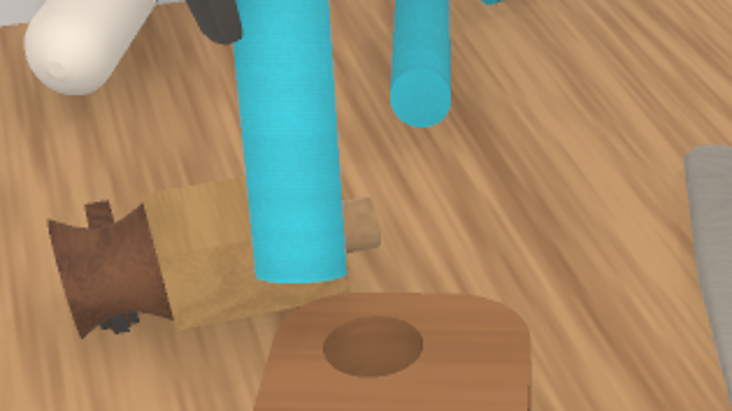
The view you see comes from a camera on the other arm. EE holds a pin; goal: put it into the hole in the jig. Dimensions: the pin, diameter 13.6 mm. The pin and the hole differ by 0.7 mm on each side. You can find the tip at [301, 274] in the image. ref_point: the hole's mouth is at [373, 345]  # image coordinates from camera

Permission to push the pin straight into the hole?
No. Tilt the pin's top 4° left and 23° closer to the camera, pivoting on its tip. Shift the pin 9.1 mm right and 11.4 mm closer to the camera. Then push it straight in.

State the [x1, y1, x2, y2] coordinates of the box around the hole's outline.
[323, 316, 423, 377]

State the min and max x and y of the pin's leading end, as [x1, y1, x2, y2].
[255, 265, 346, 283]

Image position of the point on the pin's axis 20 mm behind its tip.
[290, 133]

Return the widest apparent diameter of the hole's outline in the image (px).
100

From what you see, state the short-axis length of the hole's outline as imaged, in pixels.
61

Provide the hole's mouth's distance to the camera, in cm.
18.6 cm

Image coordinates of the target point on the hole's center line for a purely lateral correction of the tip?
[369, 312]

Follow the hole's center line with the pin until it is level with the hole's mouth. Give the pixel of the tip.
[306, 307]
